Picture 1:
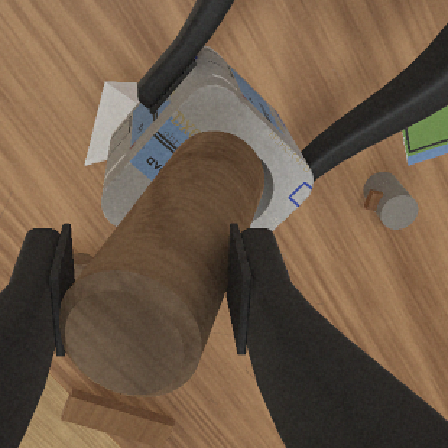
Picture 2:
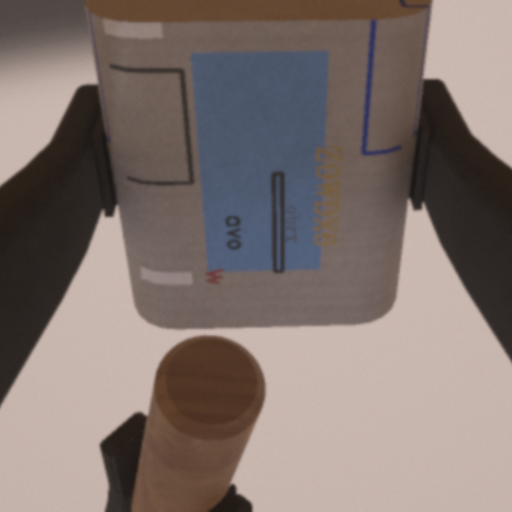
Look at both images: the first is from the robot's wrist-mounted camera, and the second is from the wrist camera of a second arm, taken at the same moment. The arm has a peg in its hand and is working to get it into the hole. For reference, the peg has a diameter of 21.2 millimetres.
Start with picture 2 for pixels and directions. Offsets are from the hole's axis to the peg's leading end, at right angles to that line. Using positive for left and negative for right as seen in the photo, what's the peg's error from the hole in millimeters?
+14.6 mm

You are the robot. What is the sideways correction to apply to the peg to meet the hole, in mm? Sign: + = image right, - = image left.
+14.6 mm

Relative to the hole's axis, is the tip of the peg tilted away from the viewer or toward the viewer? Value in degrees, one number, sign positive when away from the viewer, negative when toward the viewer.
-11

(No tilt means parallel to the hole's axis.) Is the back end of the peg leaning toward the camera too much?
No

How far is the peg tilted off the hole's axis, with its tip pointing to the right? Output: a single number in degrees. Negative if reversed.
11

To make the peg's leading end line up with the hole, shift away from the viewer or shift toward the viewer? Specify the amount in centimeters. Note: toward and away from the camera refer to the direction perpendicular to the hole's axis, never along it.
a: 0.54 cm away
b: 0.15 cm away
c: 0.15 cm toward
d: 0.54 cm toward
a

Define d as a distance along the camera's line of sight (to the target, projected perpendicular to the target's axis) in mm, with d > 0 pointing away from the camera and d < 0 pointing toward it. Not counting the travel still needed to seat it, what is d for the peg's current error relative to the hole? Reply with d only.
-5.4

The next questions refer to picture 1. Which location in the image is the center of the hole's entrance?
(232, 190)

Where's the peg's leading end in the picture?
(217, 175)

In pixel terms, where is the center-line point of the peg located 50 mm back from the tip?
(156, 285)

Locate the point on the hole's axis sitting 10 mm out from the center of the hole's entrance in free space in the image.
(236, 205)

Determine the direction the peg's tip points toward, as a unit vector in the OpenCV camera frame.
[0.24, -0.50, 0.83]

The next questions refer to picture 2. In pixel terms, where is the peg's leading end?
(212, 379)

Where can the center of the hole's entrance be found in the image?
(288, 249)

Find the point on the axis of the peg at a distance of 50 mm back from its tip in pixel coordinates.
(182, 481)

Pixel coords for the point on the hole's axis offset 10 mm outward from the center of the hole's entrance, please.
(288, 290)

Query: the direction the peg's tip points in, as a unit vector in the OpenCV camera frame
[0.21, -0.70, -0.68]

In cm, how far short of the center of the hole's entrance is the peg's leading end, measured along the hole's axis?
2.66 cm

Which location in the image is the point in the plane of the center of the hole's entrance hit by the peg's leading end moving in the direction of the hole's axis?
(203, 275)

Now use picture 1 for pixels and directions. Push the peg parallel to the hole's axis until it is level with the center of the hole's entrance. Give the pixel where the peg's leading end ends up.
(208, 137)

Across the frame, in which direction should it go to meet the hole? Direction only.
right

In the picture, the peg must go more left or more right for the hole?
More right
